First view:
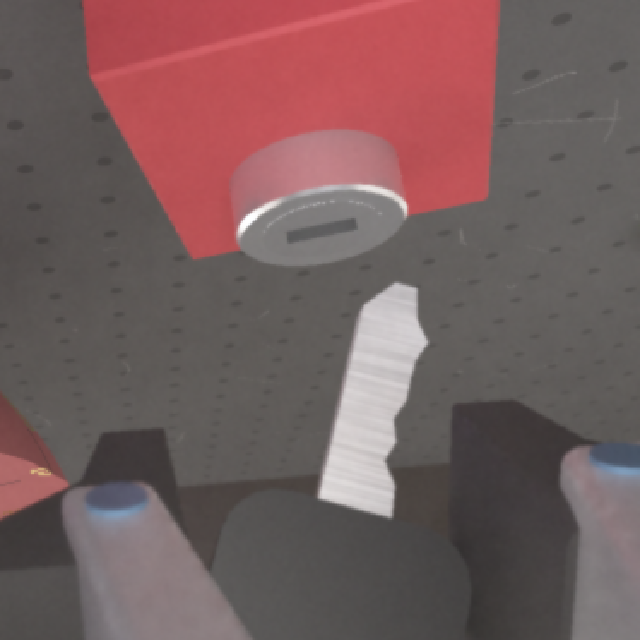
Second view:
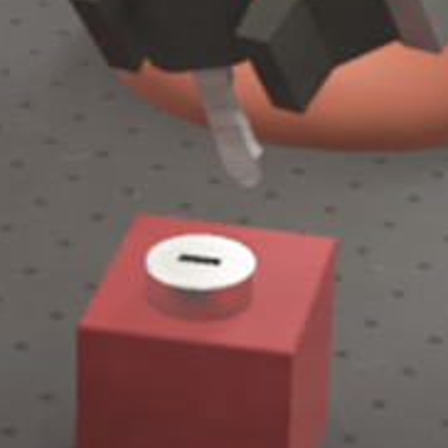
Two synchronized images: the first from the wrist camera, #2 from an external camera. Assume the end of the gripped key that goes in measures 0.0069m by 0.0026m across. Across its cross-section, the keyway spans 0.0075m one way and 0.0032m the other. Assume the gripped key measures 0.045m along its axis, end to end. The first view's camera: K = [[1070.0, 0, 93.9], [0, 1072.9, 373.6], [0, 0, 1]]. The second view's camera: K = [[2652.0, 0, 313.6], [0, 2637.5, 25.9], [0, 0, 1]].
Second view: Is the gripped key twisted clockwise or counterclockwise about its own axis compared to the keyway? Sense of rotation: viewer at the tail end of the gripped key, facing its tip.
Clockwise
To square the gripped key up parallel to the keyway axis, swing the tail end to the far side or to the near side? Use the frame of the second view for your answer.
Near side
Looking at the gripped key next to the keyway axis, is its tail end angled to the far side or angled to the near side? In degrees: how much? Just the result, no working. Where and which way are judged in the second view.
Far side, 5 deg
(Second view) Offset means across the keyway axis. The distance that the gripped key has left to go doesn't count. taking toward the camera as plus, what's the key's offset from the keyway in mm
-6.5 mm
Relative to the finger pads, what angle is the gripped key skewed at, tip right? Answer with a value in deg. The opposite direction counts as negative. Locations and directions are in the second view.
20
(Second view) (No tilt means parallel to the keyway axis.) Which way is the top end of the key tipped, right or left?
It's tipped left.
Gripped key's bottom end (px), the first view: [403, 289]
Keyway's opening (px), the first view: [321, 230]
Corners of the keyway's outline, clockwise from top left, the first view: [284, 231], [355, 217], [357, 229], [288, 243]
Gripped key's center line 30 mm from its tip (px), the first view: [334, 595]
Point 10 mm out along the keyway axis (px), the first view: [335, 315]
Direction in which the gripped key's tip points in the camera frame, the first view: [0.27, -0.93, 0.23]
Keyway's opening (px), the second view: [200, 260]
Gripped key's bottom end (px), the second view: [253, 182]
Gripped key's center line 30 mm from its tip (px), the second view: [195, 22]
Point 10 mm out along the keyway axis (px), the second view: [201, 207]
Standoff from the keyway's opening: 11.7 mm
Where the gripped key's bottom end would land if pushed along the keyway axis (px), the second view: [250, 243]
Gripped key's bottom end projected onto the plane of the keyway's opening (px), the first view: [382, 182]
